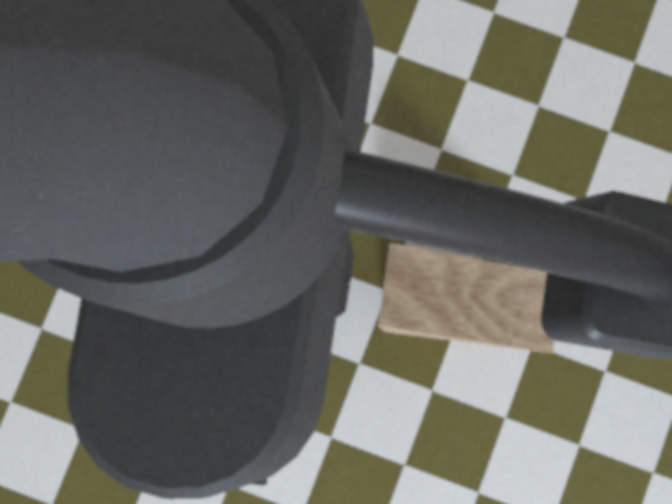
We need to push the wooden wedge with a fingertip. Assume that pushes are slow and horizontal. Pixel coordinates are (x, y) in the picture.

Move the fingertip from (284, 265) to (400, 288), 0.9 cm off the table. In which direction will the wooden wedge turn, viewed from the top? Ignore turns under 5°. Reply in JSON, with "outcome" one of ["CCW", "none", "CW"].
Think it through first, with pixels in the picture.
In the picture, it goes mostly right.
The center of mass is at (451, 298).
The push's line passes through the center of mass.
Pushing right, through the center of mass, slides it with almost no turn.
Answer: {"outcome": "none"}
